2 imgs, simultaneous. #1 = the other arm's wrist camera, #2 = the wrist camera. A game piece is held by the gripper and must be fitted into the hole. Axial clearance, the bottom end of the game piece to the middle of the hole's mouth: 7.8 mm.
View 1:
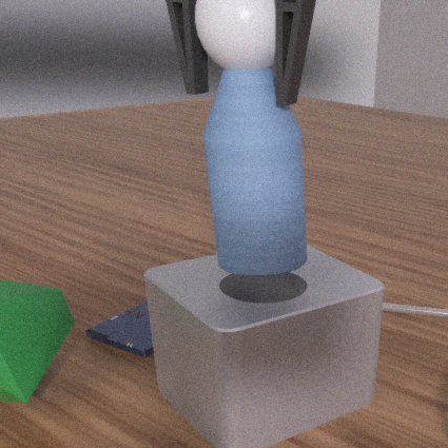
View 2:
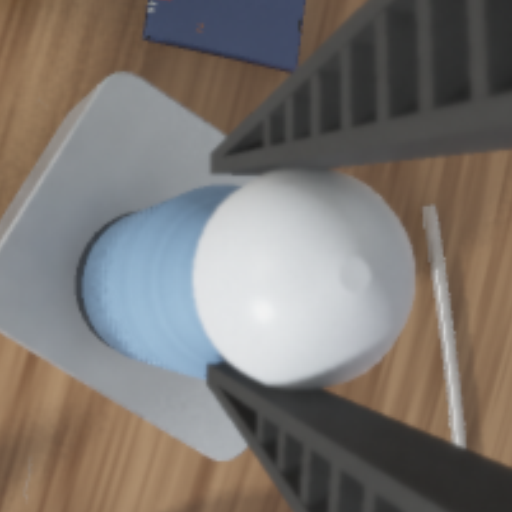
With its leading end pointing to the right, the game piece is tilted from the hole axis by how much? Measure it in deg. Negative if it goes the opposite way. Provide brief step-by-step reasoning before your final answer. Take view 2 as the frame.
Leading end at (157, 286)
50 mm back along its center line: (256, 281)
If it were straight, that would be at (249, 310)
The difference has a component of 7.2 px to the right
At about 7.3 px/mm, that's 7.2 / 7.3 = 1.0 mm
Its rear end leans asin(1.0 / 50) = 1° that way, so its leading end points to the left
Final answer: -1
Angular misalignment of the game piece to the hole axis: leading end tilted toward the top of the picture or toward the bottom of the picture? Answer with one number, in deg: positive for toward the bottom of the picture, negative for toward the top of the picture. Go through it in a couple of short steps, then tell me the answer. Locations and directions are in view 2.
Leading end at (157, 286)
50 mm back along its center line: (256, 281)
If it were straight, that would be at (249, 310)
The difference has a component of 29.4 px toward the top of the picture
At about 7.76 px/mm, that's 29.4 / 7.76 = 3.8 mm
Its rear end leans asin(3.8 / 50) = 4° that way, so its leading end points toward the bottom of the picture
Final answer: 4
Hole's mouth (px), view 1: (263, 284)
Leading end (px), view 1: (263, 261)
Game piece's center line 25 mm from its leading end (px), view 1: (256, 180)
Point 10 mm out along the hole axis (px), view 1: (263, 255)
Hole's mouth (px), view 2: (148, 284)
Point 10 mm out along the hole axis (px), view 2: (160, 287)
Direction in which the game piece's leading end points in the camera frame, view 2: [-0.17, 0.08, 0.98]
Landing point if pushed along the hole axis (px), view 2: (148, 284)
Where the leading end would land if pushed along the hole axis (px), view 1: (263, 284)
